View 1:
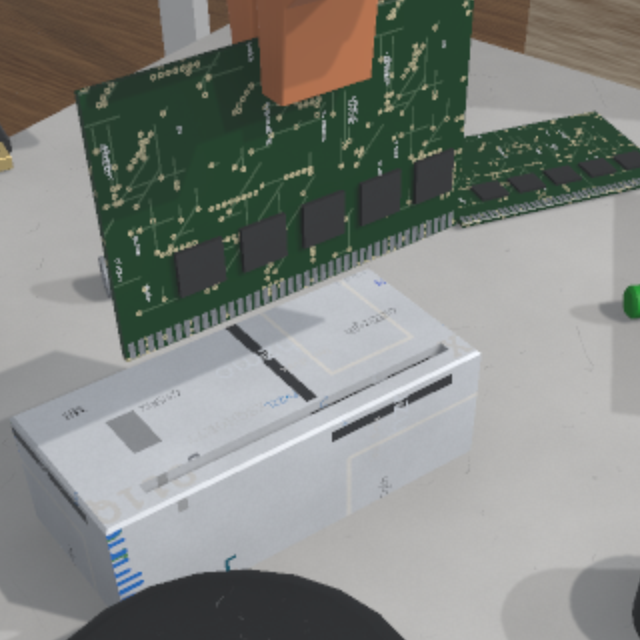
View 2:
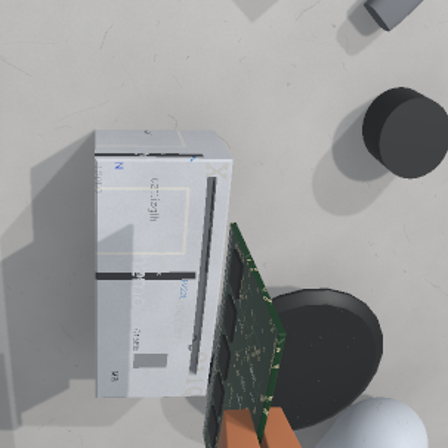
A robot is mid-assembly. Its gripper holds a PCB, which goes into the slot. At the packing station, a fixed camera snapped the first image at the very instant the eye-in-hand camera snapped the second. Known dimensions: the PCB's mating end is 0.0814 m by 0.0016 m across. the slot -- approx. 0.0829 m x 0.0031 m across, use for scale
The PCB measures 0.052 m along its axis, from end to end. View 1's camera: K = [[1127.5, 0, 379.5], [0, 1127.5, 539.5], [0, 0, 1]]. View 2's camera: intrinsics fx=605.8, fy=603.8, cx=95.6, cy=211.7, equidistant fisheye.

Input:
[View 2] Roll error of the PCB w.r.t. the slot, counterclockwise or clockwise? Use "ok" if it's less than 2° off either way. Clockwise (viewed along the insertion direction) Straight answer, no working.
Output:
ok
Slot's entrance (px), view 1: (304, 412)
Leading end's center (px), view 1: (302, 287)
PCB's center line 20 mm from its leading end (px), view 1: (298, 198)
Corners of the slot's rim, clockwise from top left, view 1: (140, 484), (439, 343), (447, 350), (147, 492)
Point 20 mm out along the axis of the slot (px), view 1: (301, 340)
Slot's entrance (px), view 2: (202, 285)
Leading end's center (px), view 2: (218, 340)
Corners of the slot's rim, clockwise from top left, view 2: (207, 178), (216, 178), (196, 373), (188, 374)
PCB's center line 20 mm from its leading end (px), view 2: (230, 382)
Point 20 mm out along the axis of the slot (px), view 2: (211, 317)
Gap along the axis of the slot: 33.2 mm
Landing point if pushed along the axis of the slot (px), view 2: (202, 284)
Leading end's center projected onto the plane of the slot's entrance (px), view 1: (306, 411)
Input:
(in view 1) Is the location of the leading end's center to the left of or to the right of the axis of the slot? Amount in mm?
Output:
Right, 0.4 mm
